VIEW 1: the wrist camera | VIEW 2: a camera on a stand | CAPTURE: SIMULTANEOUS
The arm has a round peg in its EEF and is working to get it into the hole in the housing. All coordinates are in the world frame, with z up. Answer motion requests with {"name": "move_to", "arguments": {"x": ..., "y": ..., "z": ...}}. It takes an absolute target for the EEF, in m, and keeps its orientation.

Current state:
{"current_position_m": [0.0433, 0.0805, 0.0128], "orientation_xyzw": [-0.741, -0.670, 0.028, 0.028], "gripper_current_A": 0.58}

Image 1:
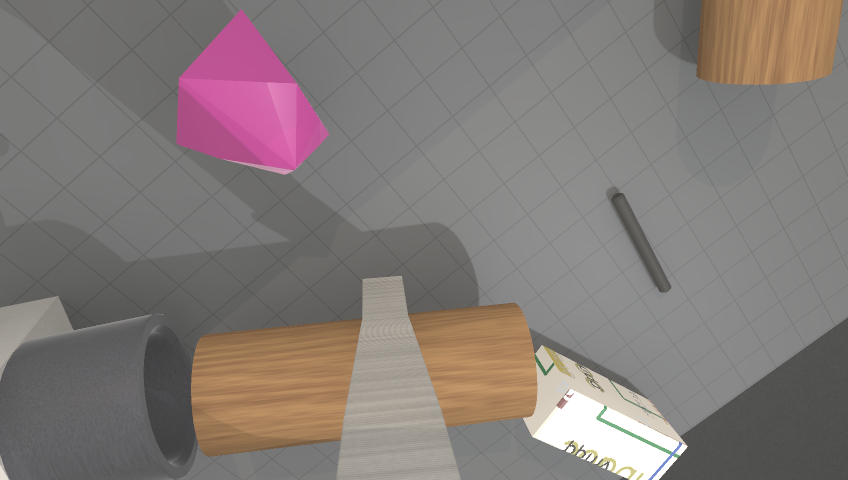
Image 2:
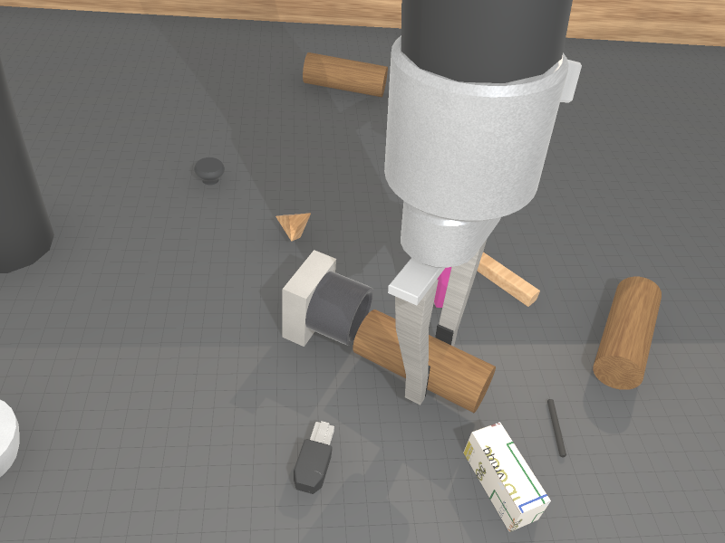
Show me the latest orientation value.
[-0.741, -0.670, 0.028, 0.028]
